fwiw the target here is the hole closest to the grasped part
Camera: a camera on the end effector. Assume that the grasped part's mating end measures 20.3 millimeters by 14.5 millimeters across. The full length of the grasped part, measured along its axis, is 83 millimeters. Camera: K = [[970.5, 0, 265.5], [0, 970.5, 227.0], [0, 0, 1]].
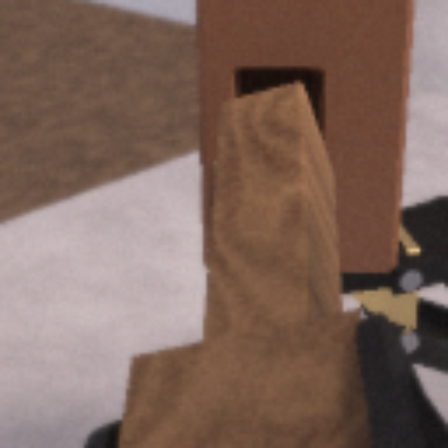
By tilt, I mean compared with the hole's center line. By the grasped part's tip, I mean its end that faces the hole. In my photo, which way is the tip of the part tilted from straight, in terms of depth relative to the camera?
Toward the camera
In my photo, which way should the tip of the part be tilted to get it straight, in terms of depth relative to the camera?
Away from the camera
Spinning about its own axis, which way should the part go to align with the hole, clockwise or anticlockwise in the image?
It should go clockwise.
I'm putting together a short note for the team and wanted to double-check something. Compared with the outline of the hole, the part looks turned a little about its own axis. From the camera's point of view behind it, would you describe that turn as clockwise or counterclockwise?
Counterclockwise
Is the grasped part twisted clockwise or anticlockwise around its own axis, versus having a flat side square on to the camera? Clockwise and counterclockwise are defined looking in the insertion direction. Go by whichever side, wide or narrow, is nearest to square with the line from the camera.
Anticlockwise
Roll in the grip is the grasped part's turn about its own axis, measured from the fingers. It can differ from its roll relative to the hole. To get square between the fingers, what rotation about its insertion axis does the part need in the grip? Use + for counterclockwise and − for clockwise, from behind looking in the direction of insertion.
7°
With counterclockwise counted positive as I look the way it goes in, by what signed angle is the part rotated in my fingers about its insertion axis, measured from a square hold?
-7°
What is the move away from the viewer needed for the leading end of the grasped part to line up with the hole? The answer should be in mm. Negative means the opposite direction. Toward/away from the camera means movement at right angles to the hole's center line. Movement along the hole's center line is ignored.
0.1
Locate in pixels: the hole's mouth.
[278, 127]
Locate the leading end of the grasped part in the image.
[278, 135]
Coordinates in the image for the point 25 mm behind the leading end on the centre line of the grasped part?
[278, 231]
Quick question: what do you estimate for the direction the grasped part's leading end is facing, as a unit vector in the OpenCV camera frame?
[0.01, -0.66, 0.75]
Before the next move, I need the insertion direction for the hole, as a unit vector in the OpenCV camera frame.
[0.00, -0.43, 0.90]
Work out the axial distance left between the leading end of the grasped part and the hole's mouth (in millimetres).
4.1
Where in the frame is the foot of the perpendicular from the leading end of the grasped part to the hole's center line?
[278, 135]
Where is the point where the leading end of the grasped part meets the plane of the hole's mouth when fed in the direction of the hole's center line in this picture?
[278, 127]
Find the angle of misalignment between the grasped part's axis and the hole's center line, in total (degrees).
16
